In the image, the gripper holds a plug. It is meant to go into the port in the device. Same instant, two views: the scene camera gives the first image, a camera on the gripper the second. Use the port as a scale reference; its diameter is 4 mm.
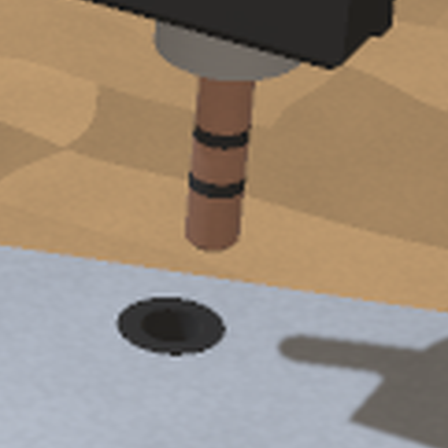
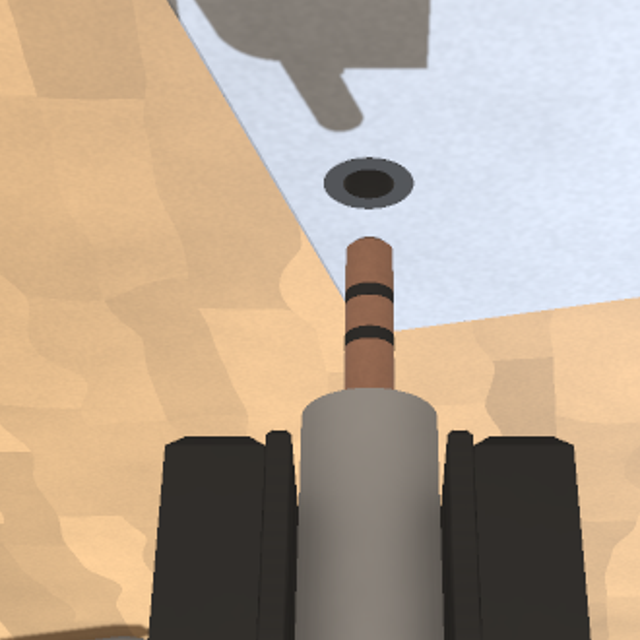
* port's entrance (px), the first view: (171, 326)
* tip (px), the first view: (211, 242)
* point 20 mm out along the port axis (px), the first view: (195, 51)
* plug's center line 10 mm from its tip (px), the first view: (224, 102)
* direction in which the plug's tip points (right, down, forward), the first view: [-0.04, 0.77, 0.63]
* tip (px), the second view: (369, 245)
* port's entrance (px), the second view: (368, 183)
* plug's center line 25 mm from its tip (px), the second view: (369, 576)
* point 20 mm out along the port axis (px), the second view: (368, 418)
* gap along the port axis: 7.1 mm
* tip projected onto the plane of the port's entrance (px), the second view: (369, 166)
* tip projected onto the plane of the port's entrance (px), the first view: (202, 336)
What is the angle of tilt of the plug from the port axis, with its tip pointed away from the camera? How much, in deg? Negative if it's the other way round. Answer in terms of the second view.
0
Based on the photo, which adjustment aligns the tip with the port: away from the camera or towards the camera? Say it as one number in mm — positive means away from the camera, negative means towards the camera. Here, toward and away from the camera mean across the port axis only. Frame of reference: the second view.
2.3
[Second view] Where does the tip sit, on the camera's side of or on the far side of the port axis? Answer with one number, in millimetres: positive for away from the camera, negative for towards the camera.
-2.3
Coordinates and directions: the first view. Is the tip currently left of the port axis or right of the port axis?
right
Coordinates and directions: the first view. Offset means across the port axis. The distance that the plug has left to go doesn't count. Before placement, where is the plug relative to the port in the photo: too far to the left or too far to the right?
It's too far to the right.
